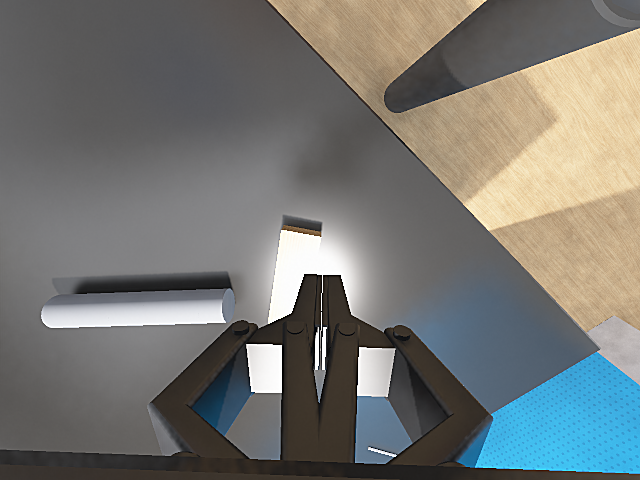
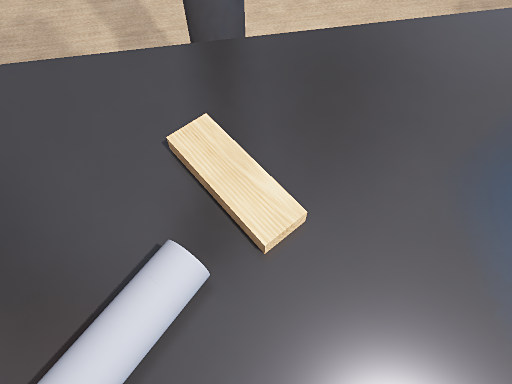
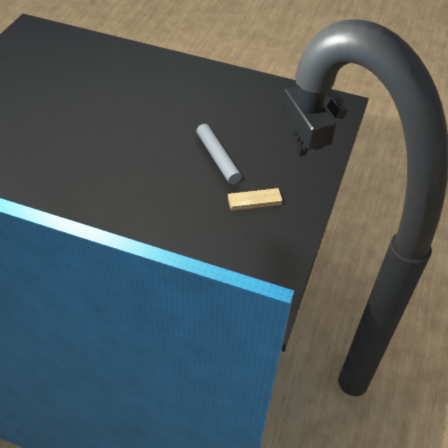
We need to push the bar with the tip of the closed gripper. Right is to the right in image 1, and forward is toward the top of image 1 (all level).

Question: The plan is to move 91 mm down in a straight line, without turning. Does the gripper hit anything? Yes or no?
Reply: No
